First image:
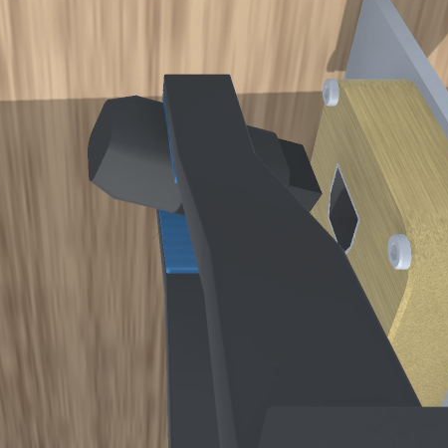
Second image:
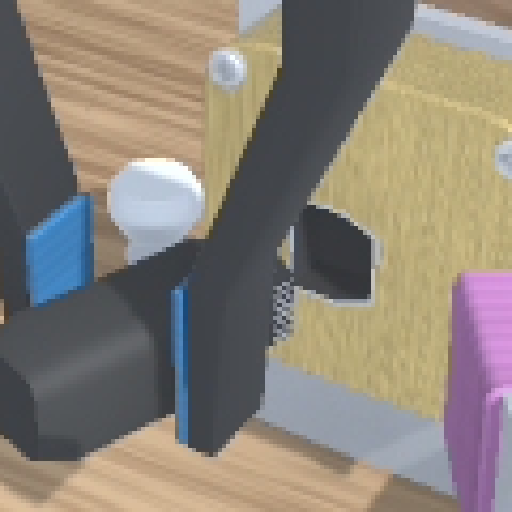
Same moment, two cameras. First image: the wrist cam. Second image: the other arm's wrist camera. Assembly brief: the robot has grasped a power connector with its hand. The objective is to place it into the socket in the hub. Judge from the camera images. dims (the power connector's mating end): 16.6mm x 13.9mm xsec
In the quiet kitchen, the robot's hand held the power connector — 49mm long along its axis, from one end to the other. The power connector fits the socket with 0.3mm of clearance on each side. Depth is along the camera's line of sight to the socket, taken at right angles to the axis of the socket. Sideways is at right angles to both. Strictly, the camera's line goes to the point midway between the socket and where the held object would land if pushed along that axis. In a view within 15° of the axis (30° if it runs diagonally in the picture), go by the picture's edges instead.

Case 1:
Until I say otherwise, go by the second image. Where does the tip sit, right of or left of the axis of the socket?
left

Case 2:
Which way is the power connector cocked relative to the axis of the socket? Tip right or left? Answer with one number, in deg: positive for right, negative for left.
16

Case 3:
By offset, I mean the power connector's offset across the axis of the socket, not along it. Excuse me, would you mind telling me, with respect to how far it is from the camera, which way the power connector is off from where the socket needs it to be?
Too far from the camera

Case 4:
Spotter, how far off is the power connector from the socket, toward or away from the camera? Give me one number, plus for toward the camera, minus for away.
-4.7 mm

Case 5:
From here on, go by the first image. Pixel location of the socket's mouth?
[341, 214]

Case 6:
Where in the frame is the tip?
[298, 190]

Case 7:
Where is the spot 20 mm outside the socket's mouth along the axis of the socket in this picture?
[255, 214]

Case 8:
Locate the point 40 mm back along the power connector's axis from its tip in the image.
[137, 149]

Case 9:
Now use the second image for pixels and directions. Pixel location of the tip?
[265, 285]

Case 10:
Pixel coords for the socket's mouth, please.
[332, 256]

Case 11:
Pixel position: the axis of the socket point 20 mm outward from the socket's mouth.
[269, 320]

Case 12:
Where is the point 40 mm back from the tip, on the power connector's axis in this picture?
[58, 381]

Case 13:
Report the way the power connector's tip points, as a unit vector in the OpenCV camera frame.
[0.76, -0.26, 0.59]

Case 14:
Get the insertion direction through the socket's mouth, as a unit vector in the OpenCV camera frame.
[0.51, -0.37, 0.77]

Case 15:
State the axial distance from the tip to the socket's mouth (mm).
10.7 mm

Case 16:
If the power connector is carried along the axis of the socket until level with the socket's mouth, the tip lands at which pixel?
[298, 252]

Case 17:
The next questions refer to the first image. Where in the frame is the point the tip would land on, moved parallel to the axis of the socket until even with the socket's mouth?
[344, 190]

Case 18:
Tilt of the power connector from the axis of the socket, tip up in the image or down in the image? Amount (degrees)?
down, 13°

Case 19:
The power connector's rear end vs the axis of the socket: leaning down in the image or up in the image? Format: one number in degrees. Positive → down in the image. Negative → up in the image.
-13
